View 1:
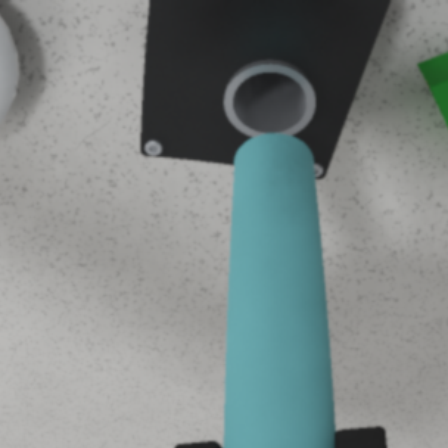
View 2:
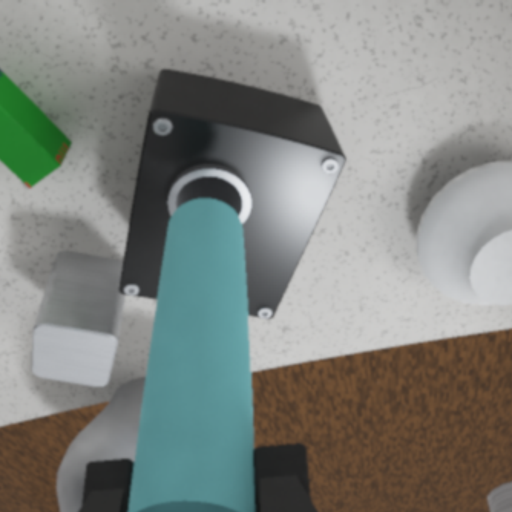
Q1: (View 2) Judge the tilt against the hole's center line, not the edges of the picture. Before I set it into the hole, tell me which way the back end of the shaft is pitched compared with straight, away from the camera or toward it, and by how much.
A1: Toward the camera by 5°
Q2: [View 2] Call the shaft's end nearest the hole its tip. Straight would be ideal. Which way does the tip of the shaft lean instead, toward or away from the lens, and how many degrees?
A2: Away from the lens, 5°
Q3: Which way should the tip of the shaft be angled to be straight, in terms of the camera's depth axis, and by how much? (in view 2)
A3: Toward the camera, 5°
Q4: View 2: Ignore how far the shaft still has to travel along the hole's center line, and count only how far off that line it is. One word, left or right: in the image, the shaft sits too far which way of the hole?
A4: left
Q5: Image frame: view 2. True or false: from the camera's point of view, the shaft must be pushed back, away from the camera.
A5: True
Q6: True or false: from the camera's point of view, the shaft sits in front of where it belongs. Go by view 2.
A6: True
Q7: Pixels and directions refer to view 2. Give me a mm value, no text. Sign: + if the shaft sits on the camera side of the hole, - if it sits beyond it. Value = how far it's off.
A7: 6.9
